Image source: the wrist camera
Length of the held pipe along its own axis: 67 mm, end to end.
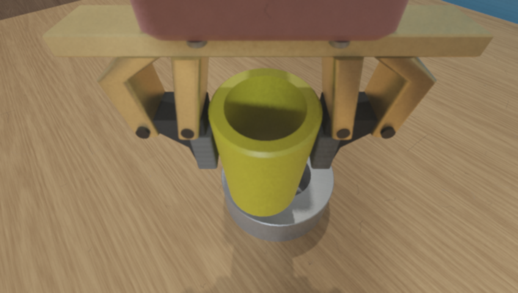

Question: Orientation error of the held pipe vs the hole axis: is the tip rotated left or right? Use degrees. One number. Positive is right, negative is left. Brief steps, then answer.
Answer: Tip at (262, 182)
50 mm back along its center line: (264, 133)
If it were straight, that would be at (264, 119)
The difference has a component of 2.0 px right
At about 2.49 px/mm, that's 2.0 / 2.49 = 0.8 mm
Its tail end leans asin(0.8 / 50) = 1° that way, so its tip points left
=> -1

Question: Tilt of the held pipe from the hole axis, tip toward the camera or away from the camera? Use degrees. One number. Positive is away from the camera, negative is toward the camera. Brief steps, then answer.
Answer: If it were straight, the held pipe would be seen about 31° from end-on
It's seen about 22° from end-on
Its tail end leans 31 - 22 = 9° toward the camera, so its tip points away from the camera
=> 9

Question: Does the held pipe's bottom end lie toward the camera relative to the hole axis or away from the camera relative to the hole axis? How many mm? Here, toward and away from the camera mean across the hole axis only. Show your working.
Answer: Tip at (262, 182), hole at (283, 172)
Gap along the axis ≈ 25.7 mm
Pushed straight in, it lands at (262, 203)
Its miss has a component of 32.8 px toward the camera
Scale that way ≈ 1.3 px/mm
Offset = 32.8 / 1.3 = 25.2 mm
=> Toward, 25.2 mm
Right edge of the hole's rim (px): (311, 174)
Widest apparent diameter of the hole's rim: 56 px
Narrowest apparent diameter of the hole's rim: 46 px
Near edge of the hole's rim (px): (281, 197)
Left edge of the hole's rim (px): (255, 169)
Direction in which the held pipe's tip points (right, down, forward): [0.00, 0.51, 0.86]
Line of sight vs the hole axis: 34 degrees
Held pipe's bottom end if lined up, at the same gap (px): (286, 149)
